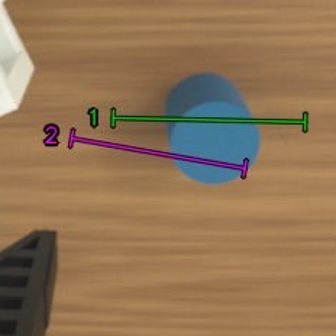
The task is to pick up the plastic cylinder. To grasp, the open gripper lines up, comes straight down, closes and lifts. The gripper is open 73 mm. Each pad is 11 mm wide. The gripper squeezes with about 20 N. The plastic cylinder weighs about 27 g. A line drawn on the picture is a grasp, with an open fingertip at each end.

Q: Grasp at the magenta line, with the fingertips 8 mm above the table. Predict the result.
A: A finger catches its edge, and pushes it aside.
